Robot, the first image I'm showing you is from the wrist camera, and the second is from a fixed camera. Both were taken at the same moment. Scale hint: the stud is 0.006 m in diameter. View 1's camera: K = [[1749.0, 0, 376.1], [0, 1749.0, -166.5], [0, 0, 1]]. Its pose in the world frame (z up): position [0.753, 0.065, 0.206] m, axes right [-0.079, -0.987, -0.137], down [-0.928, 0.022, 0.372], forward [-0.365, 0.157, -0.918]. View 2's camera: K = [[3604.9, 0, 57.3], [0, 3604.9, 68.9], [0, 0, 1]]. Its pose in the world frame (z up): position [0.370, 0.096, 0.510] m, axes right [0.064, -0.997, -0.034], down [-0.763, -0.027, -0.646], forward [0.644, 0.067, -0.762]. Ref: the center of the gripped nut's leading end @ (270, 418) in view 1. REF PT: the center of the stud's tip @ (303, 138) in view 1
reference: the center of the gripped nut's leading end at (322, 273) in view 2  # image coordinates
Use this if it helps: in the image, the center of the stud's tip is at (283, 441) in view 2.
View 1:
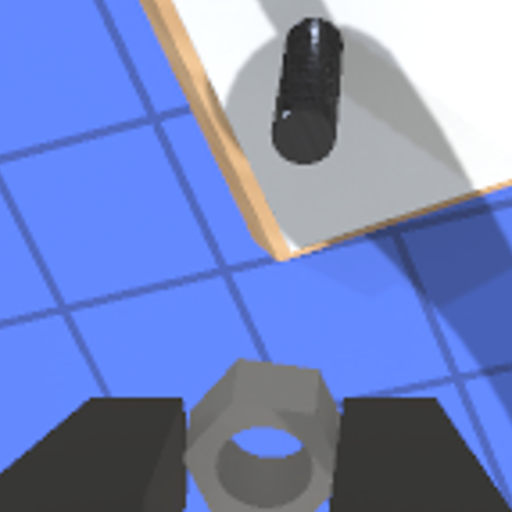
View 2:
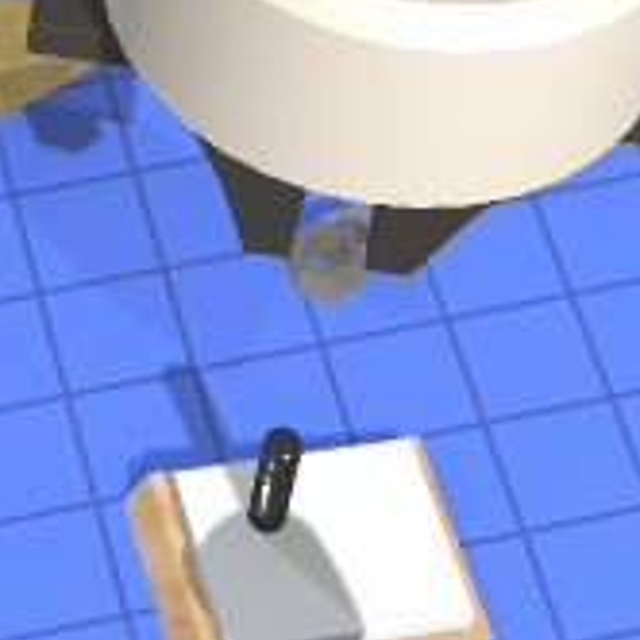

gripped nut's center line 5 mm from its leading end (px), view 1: (264, 467)
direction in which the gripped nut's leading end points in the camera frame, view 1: [0.02, -0.33, 0.94]
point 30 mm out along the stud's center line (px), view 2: (313, 315)
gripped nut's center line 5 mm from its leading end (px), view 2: (327, 250)
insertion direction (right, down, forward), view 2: [-0.09, 0.67, 0.74]
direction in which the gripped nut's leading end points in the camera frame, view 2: [-0.09, 0.67, 0.74]
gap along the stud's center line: 39 mm
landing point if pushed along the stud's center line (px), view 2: (283, 441)
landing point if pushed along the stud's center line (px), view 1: (303, 137)

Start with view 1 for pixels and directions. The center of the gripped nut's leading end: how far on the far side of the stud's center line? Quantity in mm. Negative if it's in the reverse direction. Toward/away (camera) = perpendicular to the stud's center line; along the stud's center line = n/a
0

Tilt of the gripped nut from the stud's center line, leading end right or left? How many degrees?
0 degrees
